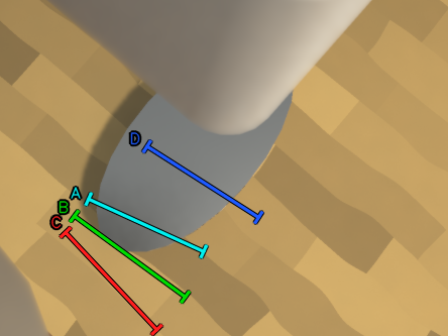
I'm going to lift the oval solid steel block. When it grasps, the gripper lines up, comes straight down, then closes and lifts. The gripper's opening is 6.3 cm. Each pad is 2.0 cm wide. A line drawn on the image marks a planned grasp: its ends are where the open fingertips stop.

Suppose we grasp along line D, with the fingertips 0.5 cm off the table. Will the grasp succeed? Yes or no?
No
